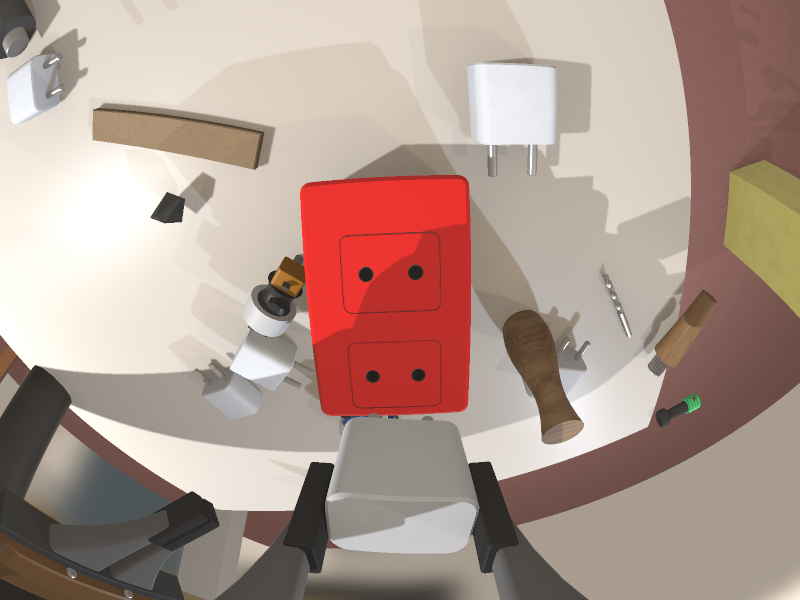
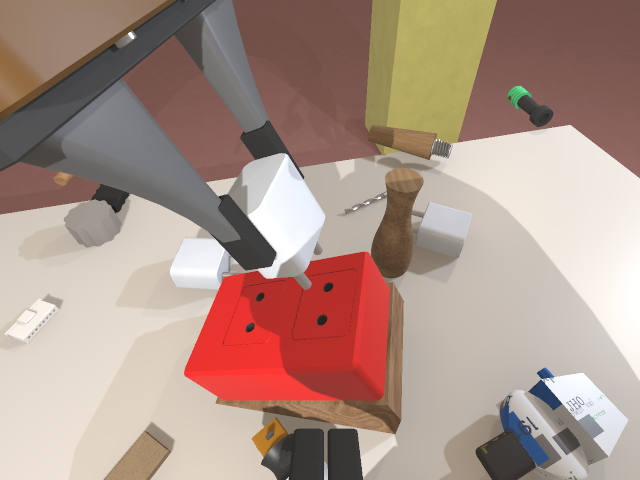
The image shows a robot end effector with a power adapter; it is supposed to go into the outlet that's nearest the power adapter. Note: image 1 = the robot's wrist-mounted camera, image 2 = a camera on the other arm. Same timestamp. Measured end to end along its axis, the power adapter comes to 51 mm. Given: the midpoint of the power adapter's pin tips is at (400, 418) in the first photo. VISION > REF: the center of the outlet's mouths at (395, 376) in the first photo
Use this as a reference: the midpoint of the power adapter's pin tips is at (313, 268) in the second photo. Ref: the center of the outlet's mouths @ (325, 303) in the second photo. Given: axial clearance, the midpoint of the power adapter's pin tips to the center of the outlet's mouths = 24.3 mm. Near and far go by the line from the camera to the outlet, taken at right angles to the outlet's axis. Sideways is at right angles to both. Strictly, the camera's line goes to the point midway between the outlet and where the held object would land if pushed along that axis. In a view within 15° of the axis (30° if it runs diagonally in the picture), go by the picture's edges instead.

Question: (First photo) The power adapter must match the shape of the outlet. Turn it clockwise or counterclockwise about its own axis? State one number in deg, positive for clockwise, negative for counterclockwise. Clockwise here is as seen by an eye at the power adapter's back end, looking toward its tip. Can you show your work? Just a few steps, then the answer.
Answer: Across its tip, its midline runs from (368, 416) to (433, 420)
Matched to the outlet, that would run from (368, 419) to (433, 417)
So it's rolled about 6° clockwise
So: -6
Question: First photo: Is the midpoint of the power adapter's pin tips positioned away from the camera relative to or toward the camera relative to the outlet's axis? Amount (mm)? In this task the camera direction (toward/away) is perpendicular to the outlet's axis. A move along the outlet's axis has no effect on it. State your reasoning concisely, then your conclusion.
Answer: The first photo: tip at (400, 418), outlet at (395, 376)
The second photo: tip at (313, 268), outlet at (325, 303)
Let g be the gap along the axis, d the offset away from the first photo's camera, and s the offset to the right in the first photo
s ≈ 2.2 mm
In the first photo it looks 15.5 mm out along the axis: 0.43 g + 0.9 d - 0.02 s = 15.5
In the second photo it looks 15.1 mm out along the axis: 0.69 g - 0.5 d + 0.52 s = 15.1
Solving: g = 24.3 mm, d = 5.7 mm
So: Away, 5.7 mm
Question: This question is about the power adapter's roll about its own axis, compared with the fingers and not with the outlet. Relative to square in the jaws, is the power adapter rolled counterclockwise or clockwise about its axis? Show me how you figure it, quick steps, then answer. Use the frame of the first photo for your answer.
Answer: Across its tip, its midline runs from (368, 416) to (433, 420)
Square in the fingers, that would run from (368, 418) to (433, 418)
So it's rolled about 4° clockwise
So: Clockwise
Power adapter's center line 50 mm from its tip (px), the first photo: (401, 527)
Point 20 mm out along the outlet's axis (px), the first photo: (394, 399)
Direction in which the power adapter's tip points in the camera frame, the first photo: [0.00, -0.22, 0.98]
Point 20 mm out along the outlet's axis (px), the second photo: (306, 279)
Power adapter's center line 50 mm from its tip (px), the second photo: (251, 186)
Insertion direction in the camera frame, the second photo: [0.43, 0.66, 0.61]
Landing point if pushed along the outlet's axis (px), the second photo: (336, 298)
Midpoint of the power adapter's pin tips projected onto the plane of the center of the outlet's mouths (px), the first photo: (400, 388)
